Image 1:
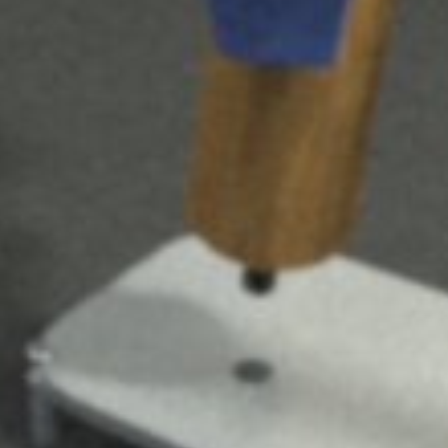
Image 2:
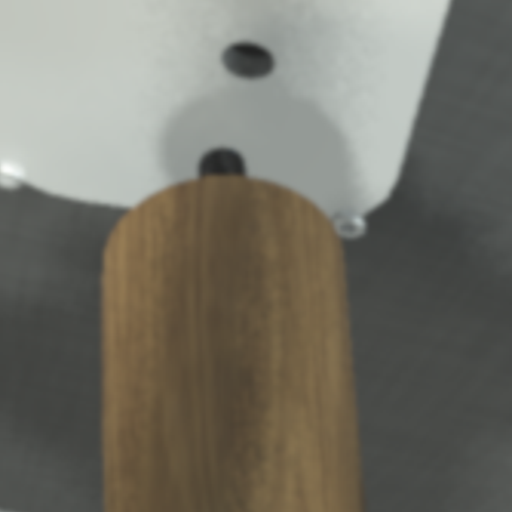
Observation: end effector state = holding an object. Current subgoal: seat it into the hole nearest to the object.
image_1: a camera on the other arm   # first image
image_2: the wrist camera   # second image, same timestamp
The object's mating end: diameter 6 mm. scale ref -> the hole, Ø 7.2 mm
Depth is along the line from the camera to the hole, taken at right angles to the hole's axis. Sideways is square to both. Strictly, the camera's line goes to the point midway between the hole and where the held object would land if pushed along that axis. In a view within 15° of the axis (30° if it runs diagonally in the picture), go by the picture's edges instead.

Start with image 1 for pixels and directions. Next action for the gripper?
Swing the object's rear end 6 degrees to the left and 15 degrees further from the camera, pivoting on its tip. Then slide it straight in.
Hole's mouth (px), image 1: (253, 370)
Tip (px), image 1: (257, 284)
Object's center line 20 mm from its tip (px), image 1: (272, 195)
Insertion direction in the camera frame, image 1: [0.01, 0.83, 0.56]
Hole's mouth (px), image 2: (248, 60)
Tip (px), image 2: (221, 164)
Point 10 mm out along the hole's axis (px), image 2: (234, 120)
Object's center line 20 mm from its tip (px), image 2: (224, 285)
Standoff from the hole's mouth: 17 mm
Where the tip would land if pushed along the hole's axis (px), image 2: (245, 59)
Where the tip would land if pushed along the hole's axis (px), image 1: (256, 370)
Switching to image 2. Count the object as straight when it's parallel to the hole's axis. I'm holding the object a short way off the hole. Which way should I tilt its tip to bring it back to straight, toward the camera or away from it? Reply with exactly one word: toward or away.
toward
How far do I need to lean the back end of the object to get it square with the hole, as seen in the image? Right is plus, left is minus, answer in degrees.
-8°
